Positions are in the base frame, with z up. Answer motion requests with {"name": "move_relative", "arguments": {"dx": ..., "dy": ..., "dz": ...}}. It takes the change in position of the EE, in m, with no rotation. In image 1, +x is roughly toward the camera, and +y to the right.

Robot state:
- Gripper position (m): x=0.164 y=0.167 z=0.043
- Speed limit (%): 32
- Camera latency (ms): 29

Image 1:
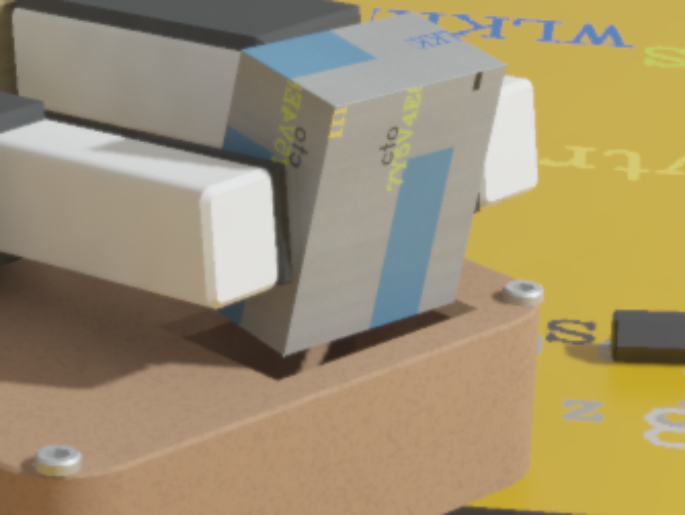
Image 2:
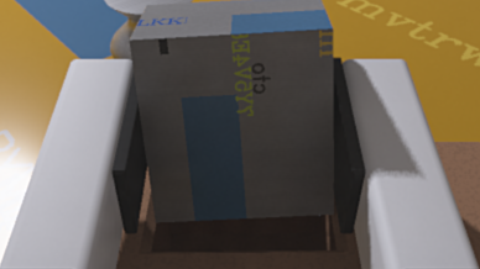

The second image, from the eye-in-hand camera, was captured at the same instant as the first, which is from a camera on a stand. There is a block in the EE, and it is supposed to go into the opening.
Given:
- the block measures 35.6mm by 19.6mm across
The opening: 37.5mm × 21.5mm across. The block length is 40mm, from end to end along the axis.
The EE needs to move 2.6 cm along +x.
{"name": "move_relative", "arguments": {"dx": 0.026, "dy": 0.000, "dz": 0.000}}
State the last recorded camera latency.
29 ms
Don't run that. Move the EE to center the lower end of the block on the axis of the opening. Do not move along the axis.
{"name": "move_relative", "arguments": {"dx": -0.001, "dy": 0.000, "dz": 0.000}}
